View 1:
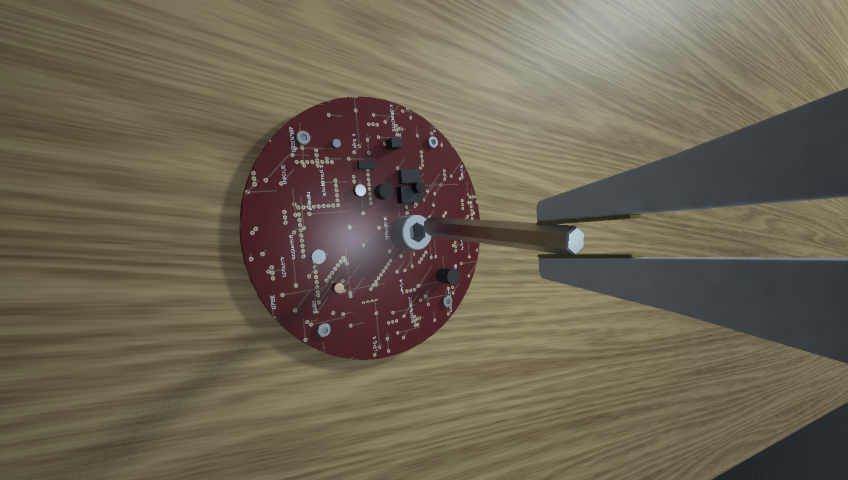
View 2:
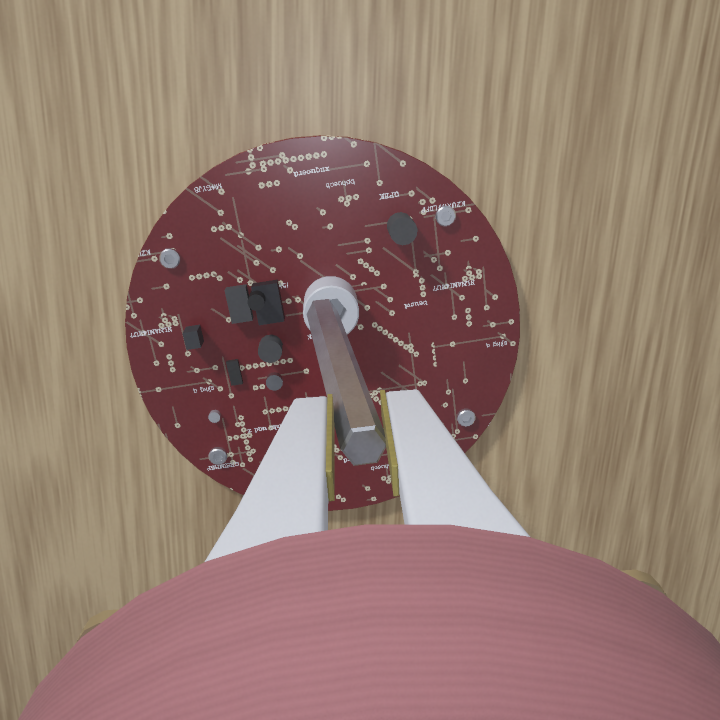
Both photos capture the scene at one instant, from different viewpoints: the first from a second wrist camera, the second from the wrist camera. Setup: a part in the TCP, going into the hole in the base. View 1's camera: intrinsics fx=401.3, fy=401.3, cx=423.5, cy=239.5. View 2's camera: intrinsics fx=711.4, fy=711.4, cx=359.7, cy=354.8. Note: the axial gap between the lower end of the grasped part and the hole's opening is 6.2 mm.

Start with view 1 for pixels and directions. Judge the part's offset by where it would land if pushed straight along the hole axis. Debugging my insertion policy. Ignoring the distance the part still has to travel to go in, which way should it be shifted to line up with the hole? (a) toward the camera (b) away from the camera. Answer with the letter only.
a
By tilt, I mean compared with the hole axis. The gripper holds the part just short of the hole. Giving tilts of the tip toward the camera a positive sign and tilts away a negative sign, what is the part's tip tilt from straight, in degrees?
-2°
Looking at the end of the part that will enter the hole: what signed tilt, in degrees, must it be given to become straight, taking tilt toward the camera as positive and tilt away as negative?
2°
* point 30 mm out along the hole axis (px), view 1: (462, 230)
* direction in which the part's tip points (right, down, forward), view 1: [-0.52, -0.08, 0.85]
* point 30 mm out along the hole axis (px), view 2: (333, 352)
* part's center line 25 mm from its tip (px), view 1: (467, 230)
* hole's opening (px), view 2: (331, 313)
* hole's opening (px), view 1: (417, 232)
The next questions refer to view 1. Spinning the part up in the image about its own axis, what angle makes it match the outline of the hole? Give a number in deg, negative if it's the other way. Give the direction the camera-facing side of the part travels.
-4
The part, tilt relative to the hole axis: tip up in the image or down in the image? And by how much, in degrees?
5° up
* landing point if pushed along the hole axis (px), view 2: (321, 305)
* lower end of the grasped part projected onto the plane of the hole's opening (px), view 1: (422, 226)
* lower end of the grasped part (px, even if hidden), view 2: (321, 312)
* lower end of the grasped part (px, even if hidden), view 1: (430, 226)
